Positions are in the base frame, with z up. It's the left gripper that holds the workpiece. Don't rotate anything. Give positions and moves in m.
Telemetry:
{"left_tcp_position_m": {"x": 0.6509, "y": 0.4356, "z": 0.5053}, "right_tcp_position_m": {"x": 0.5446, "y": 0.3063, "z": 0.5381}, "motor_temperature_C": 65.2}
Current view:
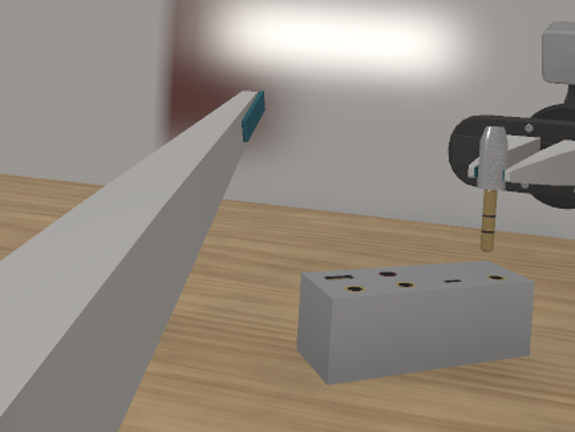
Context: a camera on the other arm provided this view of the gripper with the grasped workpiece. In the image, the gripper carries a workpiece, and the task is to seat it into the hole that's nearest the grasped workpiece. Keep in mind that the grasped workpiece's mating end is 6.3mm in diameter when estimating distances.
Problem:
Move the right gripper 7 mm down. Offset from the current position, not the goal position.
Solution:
{"x": 0.0000, "y": 0.0000, "z": -0.0070}
